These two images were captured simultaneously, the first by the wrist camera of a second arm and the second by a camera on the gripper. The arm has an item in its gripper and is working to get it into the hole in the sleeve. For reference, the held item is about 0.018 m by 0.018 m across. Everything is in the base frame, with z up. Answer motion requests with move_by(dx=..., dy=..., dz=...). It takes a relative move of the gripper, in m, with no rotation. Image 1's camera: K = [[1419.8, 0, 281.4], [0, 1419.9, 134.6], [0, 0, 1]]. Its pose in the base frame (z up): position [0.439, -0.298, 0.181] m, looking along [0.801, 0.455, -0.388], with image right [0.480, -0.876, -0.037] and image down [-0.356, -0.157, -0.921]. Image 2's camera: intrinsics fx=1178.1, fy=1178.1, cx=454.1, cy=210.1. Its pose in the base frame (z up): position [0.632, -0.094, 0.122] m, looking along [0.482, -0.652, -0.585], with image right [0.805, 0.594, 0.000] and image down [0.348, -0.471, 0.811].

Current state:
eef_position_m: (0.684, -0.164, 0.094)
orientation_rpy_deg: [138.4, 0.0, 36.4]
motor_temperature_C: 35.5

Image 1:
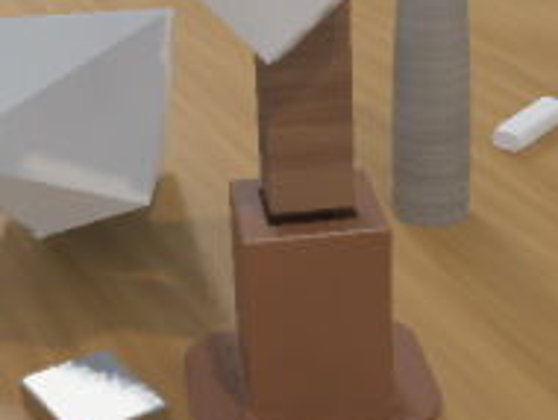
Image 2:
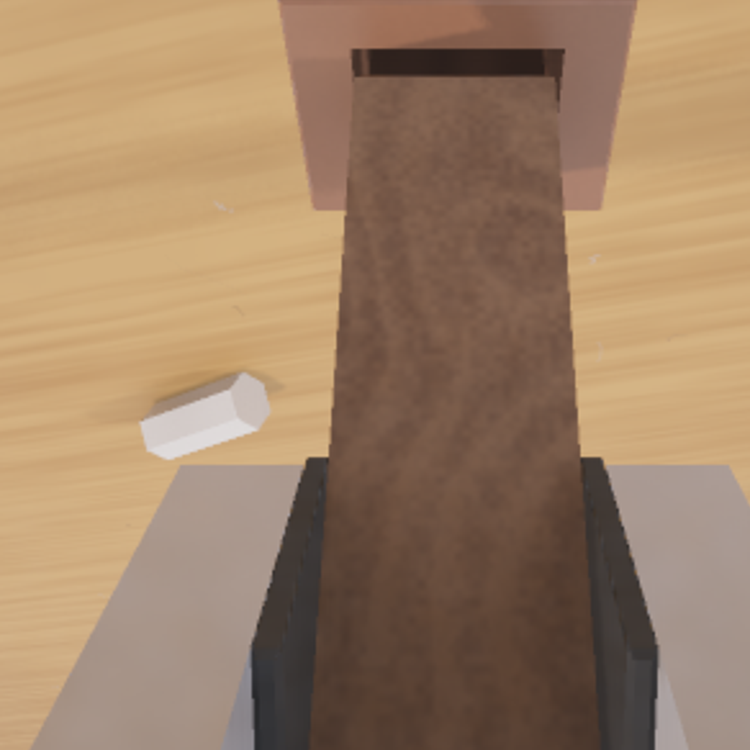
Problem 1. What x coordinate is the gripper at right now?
0.684 m
